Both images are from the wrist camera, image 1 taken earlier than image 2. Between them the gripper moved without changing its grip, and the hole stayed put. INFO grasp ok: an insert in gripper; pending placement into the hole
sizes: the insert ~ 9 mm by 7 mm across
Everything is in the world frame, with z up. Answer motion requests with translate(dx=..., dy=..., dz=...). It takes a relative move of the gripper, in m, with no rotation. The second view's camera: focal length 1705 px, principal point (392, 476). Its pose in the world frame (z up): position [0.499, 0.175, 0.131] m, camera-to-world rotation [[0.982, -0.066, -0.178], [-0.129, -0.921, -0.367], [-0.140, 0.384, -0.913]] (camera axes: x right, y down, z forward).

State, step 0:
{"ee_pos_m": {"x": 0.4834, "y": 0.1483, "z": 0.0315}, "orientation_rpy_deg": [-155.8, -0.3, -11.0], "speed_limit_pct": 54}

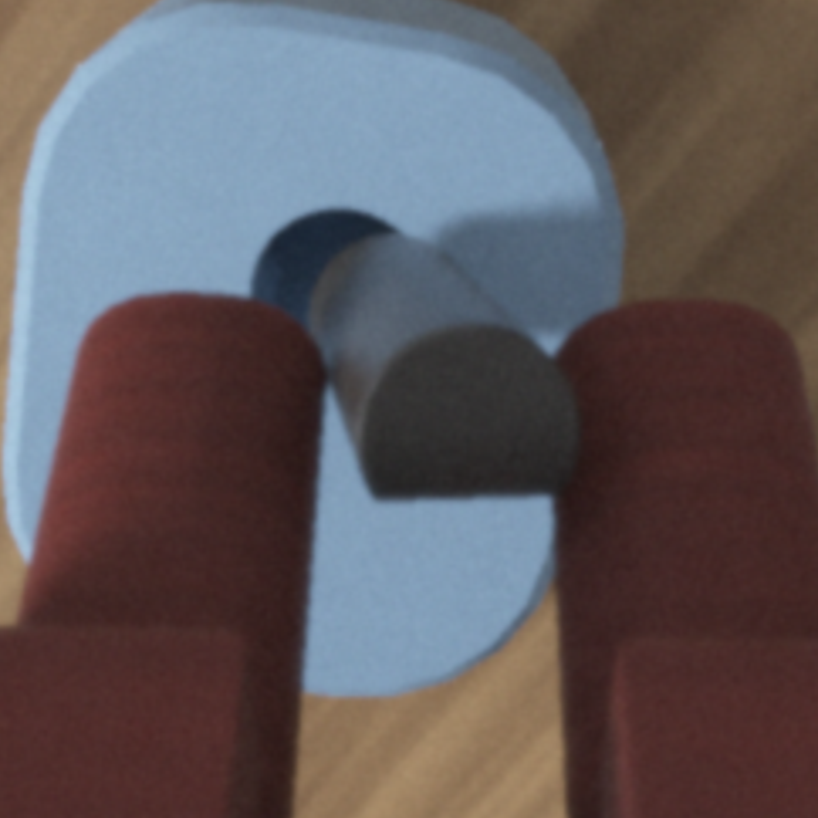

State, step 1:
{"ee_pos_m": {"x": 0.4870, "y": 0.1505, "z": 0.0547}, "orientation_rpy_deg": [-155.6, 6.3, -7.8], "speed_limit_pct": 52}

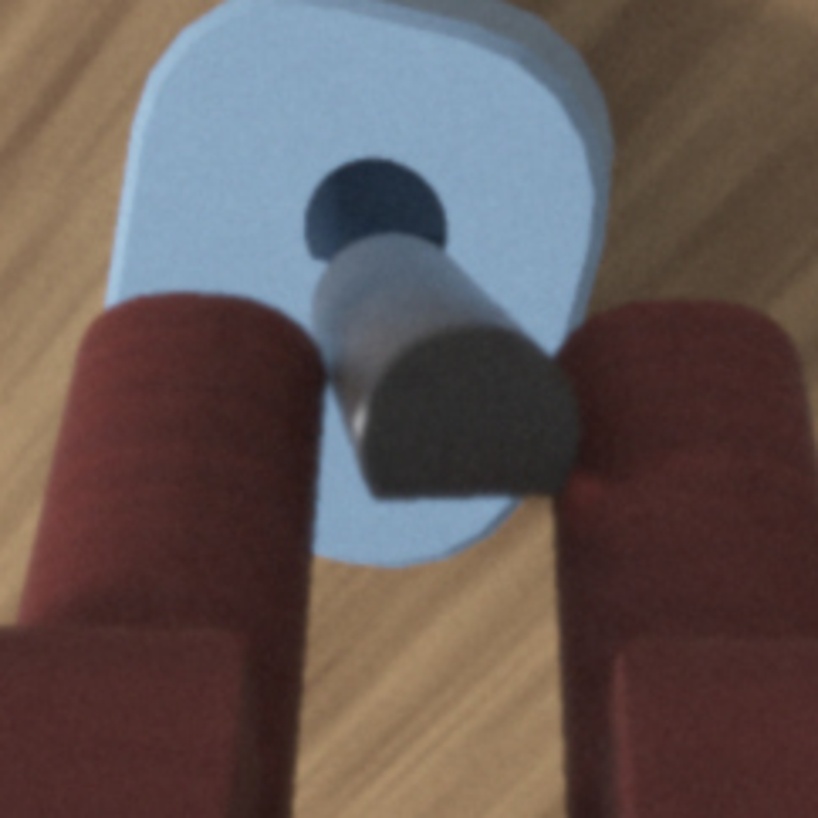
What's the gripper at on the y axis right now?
0.1505 m
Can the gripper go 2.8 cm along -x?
translate(dx=-0.0280, dy=0.0000, dz=0.0000)
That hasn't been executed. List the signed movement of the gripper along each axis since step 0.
{"x": 0.0036, "y": 0.0022, "z": 0.0232}
